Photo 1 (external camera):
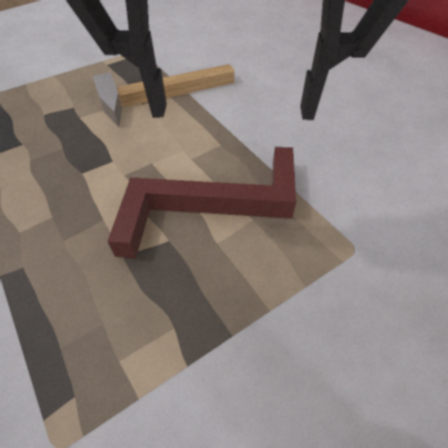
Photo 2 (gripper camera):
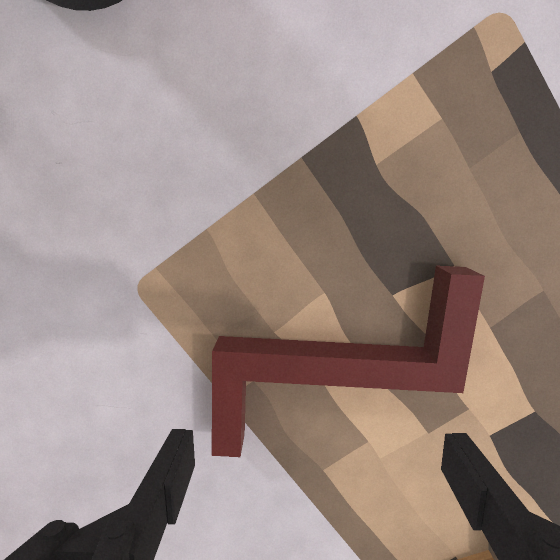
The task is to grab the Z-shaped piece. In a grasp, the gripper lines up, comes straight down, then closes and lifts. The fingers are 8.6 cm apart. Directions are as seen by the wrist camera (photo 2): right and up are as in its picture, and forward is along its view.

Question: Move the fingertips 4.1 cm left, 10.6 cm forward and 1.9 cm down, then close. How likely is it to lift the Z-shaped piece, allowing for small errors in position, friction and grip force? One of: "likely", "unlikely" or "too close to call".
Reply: likely
